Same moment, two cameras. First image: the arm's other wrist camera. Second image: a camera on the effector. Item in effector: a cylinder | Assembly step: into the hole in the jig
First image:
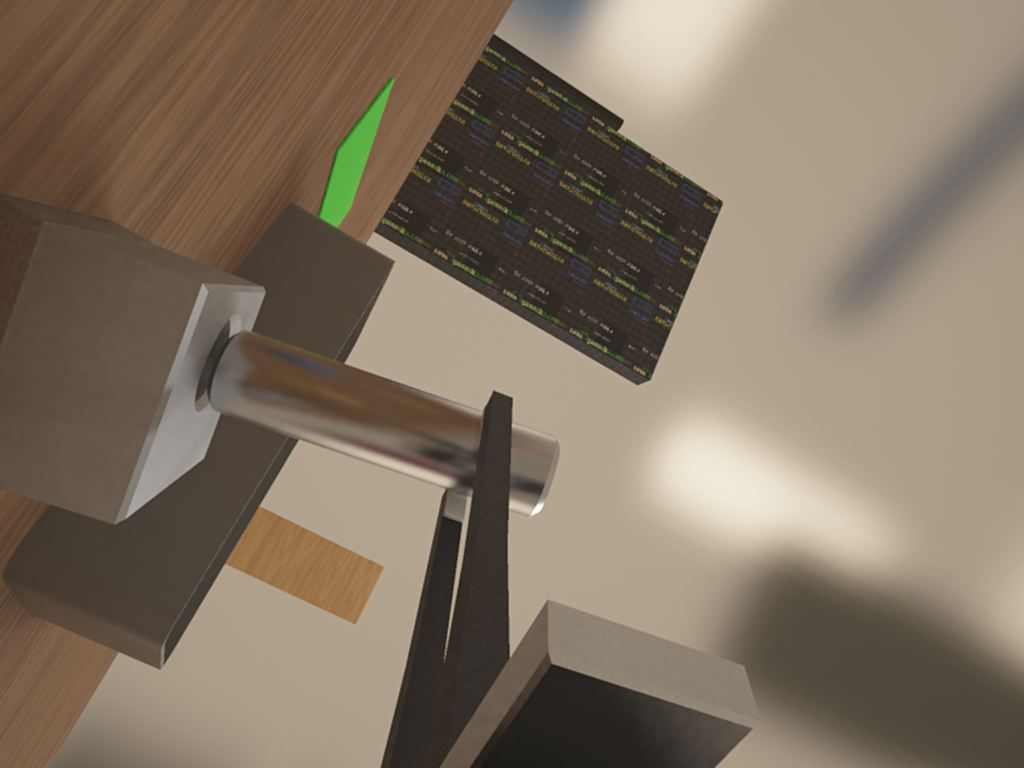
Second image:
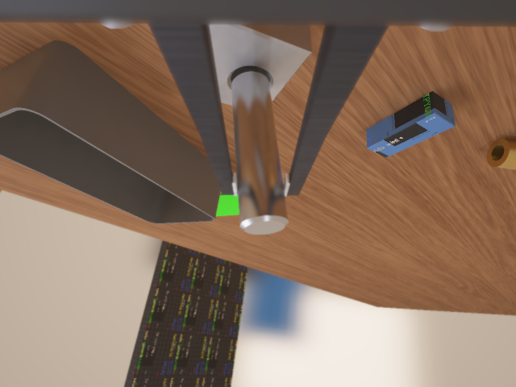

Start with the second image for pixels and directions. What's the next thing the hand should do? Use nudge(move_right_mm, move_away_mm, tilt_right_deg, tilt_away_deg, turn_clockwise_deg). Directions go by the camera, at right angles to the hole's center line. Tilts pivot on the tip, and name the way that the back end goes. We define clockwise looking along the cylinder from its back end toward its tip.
nudge(0.1, 1.2, -5, 5, 0)
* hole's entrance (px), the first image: (218, 362)
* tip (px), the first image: (225, 368)
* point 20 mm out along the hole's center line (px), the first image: (297, 391)
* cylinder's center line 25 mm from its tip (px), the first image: (322, 401)
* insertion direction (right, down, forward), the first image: [-0.92, -0.36, -0.17]
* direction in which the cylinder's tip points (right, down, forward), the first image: [-0.94, -0.33, -0.05]
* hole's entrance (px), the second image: (250, 82)
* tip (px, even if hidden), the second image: (250, 84)
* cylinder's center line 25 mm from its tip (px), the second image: (253, 120)
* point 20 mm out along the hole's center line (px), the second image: (249, 112)
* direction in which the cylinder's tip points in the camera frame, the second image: [-0.09, -0.90, 0.44]
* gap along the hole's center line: 0.22 cm
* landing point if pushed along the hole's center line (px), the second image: (250, 81)
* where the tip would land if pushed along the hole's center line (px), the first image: (216, 365)

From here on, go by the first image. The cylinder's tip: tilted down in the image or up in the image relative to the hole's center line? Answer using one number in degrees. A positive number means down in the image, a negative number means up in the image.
1
